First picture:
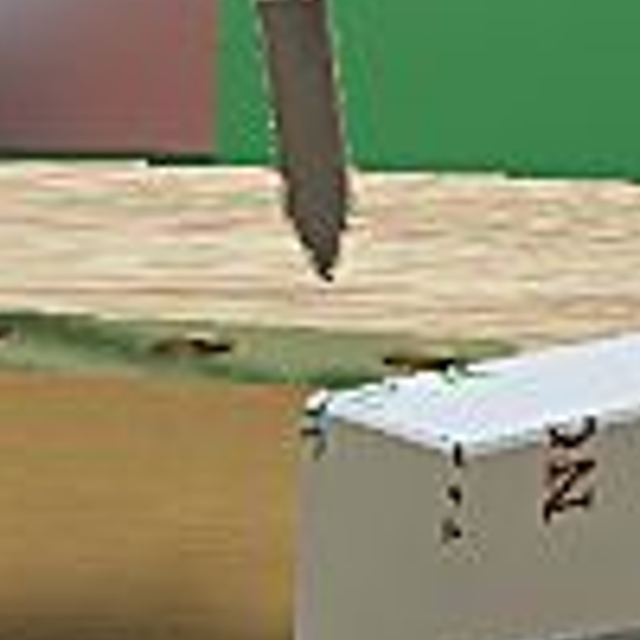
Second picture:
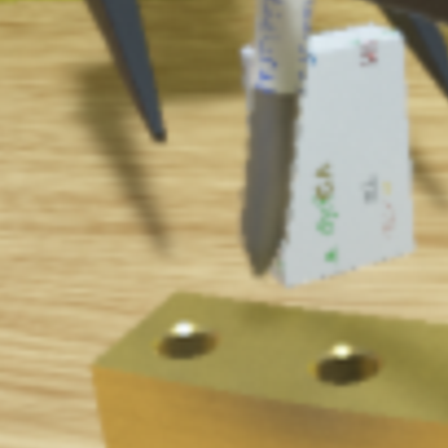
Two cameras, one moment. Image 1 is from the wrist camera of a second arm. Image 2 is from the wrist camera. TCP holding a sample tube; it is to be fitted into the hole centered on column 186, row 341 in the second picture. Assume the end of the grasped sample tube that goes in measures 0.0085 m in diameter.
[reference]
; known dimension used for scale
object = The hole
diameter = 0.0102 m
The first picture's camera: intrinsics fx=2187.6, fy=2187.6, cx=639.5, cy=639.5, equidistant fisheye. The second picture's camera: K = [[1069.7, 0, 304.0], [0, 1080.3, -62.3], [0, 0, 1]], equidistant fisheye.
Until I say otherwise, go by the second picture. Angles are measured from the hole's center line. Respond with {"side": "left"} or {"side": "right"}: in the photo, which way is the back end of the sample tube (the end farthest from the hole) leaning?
{"side": "right"}

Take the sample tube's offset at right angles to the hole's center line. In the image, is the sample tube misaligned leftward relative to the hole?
No

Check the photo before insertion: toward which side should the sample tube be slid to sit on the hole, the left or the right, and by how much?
The left, 13 mm

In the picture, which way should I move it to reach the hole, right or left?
left
